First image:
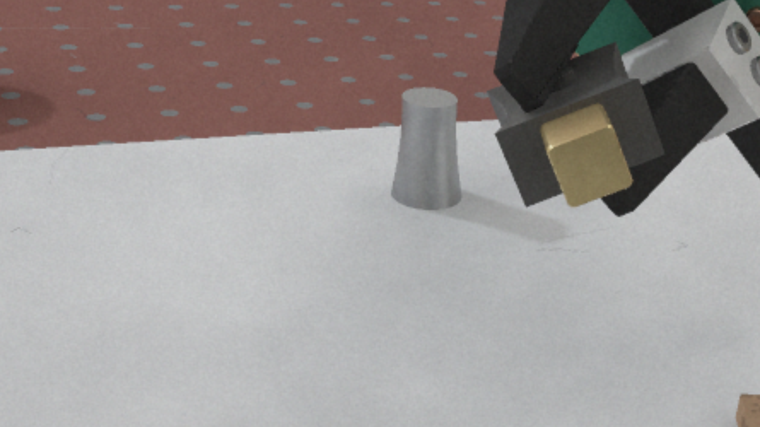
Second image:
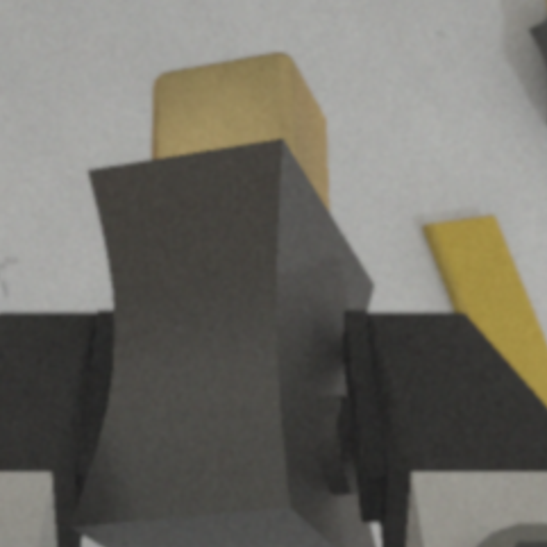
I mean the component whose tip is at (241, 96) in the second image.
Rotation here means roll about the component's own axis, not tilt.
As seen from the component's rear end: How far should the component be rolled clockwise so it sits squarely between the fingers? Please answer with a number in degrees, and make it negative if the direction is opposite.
19
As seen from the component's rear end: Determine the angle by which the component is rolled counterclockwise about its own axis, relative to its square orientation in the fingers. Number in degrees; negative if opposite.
19
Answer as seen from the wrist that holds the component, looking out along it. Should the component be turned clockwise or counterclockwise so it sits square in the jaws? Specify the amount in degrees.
clockwise, 19°
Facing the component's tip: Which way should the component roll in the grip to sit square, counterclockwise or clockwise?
counterclockwise
